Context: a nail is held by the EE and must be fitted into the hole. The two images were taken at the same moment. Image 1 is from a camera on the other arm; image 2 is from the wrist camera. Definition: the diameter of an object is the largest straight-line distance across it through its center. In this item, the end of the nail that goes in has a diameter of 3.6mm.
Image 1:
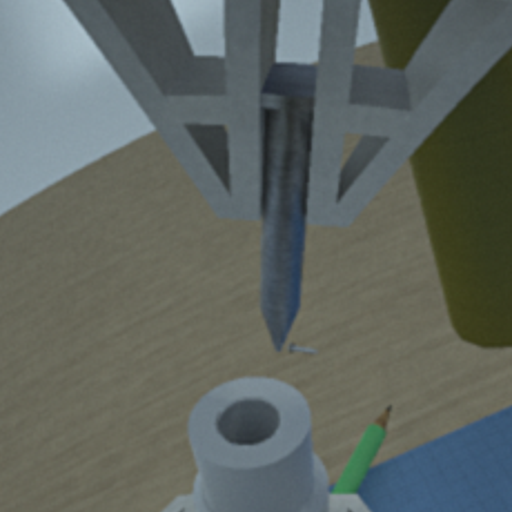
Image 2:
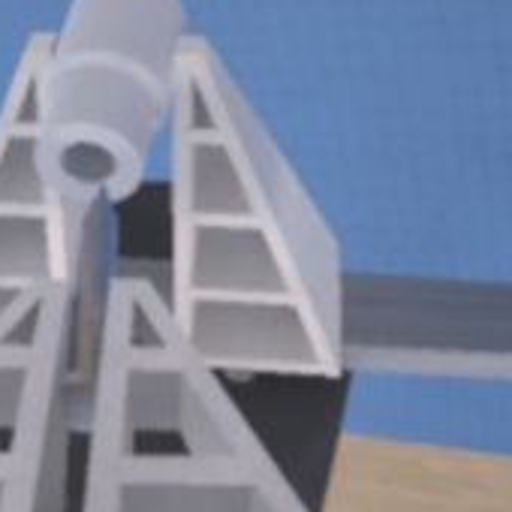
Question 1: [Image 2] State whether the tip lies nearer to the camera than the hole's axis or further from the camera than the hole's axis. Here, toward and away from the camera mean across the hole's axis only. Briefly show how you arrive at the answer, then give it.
Image 2: tip at (103, 185), hole at (87, 164)
Image 1: tip at (277, 350), hole at (248, 419)
Let g be the gap along the axis, d the offset away from image 2's camera, and s the offset to the right in image 2
s ≈ 2.2 mm
In image 2 it looks 1.7 mm out along the axis: 0.71 g + 0.71 d - 0.01 s = 1.7
In image 1 it looks 6.1 mm out along the axis: 0.68 g - 0.64 d - 0.34 s = 6.1
Solving: g = 6.4 mm, d = -3.9 mm
Final answer: Nearer
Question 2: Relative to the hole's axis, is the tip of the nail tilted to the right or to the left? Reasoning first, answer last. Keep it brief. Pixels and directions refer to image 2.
Tip at (103, 185)
20 mm back along its center line: (89, 344)
If it were straight, that would be at (65, 343)
The difference has a component of 22.7 px to the right
At about 11.24 px/mm, that's 22.7 / 11.24 = 2.0 mm
Its back end leans asin(2.0 / 20) = 6° that way, so its tip points to the left
Final answer: Left
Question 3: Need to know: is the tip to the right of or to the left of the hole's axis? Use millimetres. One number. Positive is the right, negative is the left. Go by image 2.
2.2
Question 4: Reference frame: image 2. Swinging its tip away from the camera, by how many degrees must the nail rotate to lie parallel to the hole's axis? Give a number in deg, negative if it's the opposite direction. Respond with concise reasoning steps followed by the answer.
If it were straight, the nail would be seen about 46° from end-on
It's seen about 45° from end-on
Its back end leans 46 - 45 = 1° nearer to the camera, so its tip points further from the camera
Final answer: -1
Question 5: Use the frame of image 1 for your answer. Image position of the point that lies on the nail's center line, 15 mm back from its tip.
(284, 213)
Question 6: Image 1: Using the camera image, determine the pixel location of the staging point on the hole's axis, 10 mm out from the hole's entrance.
(236, 343)
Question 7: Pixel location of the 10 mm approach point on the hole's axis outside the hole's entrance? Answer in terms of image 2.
(70, 230)
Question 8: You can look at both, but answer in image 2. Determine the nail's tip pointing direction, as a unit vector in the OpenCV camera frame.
[0.01, -0.79, 0.62]
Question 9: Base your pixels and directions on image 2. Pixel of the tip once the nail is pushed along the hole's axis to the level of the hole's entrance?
(113, 144)
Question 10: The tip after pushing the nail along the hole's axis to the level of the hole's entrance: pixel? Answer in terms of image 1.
(282, 396)
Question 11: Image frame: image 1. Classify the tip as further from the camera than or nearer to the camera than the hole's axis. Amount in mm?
Further, 2.6 mm
